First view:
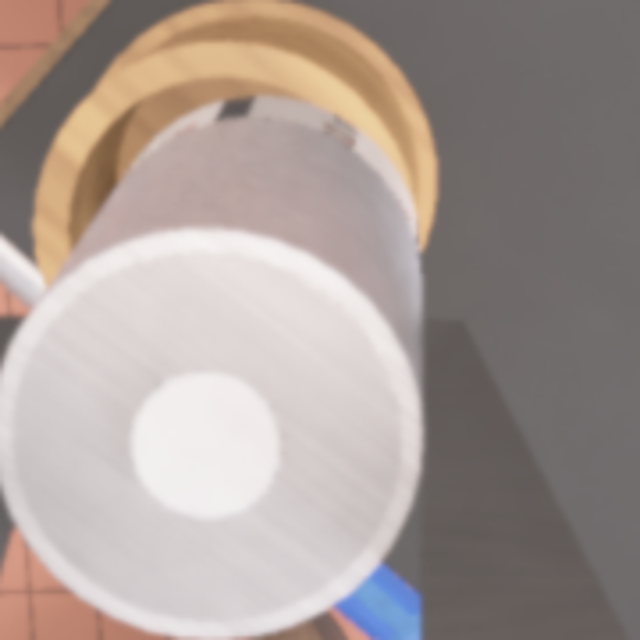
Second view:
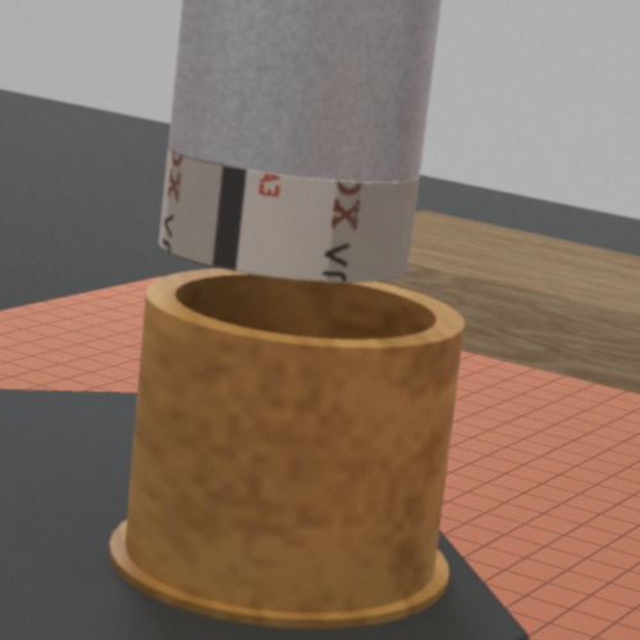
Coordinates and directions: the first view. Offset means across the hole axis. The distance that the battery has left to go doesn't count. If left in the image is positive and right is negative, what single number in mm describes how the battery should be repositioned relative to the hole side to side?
+5 mm
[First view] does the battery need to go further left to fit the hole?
yes
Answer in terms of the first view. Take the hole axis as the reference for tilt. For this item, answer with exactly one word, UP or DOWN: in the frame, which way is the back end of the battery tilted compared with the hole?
DOWN
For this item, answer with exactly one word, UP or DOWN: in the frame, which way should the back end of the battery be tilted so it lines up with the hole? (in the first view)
UP
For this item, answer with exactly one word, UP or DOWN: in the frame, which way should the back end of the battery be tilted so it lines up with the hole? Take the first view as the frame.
UP
